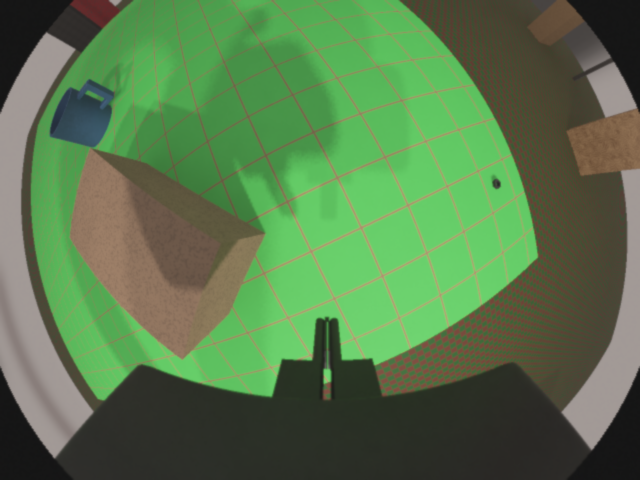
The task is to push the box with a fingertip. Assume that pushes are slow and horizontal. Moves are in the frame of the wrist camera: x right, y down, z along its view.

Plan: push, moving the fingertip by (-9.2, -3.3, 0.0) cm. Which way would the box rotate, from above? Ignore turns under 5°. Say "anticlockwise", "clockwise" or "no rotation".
no rotation

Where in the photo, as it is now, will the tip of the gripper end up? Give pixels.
(178, 264)

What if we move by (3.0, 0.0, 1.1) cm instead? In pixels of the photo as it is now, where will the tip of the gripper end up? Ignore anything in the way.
(374, 316)

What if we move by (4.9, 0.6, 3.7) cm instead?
(389, 311)
